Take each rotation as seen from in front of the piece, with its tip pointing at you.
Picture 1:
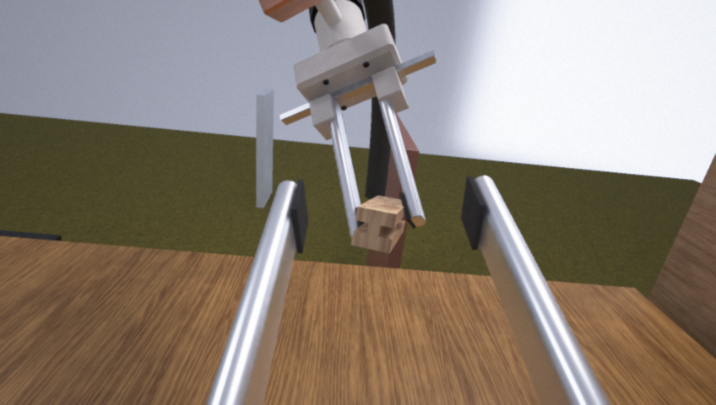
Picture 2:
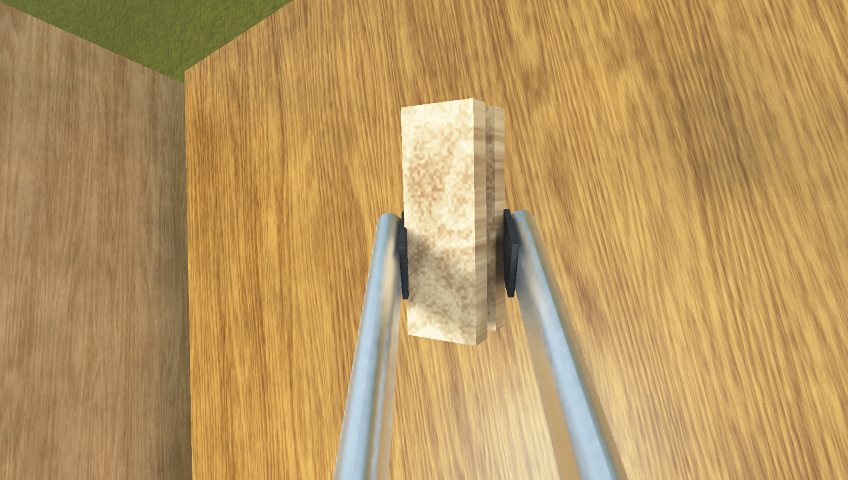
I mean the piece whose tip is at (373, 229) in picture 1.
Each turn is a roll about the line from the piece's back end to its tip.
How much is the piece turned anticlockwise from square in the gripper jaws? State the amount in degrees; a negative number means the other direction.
-29
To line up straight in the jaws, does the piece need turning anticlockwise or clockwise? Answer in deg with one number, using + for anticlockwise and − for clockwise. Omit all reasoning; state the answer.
29
